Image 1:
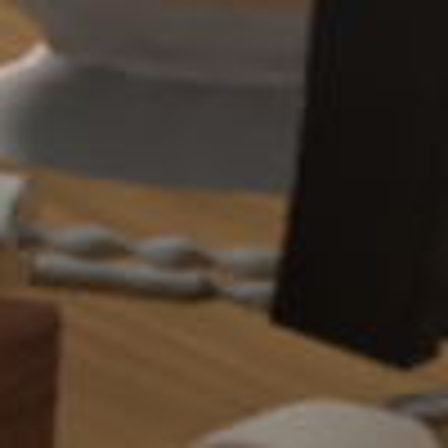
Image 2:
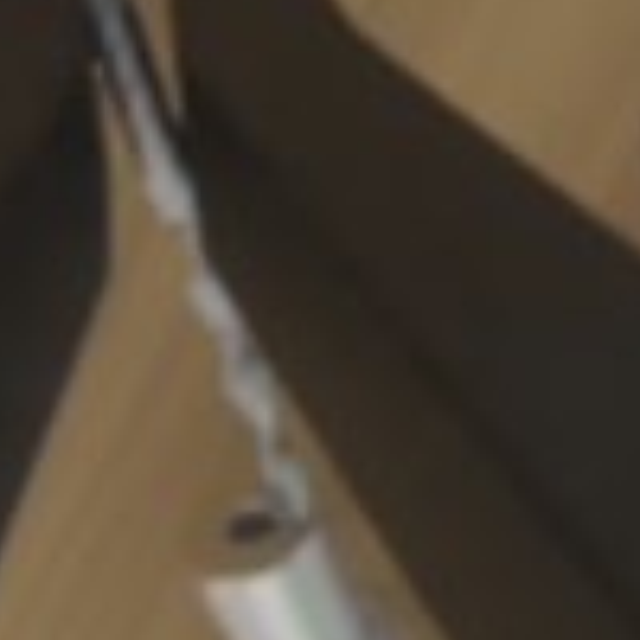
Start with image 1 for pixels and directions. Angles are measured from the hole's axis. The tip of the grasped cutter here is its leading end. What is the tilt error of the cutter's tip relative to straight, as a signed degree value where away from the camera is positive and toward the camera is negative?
+2.6°
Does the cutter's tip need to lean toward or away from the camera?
It needs to lean toward the camera.
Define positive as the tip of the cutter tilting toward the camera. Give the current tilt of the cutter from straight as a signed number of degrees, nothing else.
-2.6
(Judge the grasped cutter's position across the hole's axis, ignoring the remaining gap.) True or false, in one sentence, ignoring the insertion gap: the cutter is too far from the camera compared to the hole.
False, it is not too far from the camera.
